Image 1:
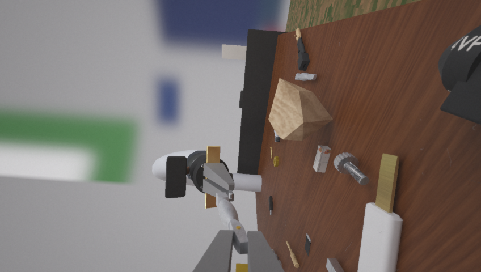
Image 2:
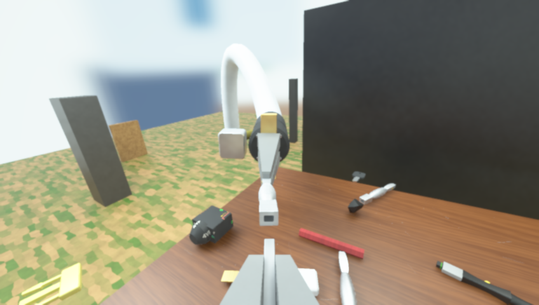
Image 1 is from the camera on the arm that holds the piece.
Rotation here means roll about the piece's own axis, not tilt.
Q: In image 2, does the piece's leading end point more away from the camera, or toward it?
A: Toward
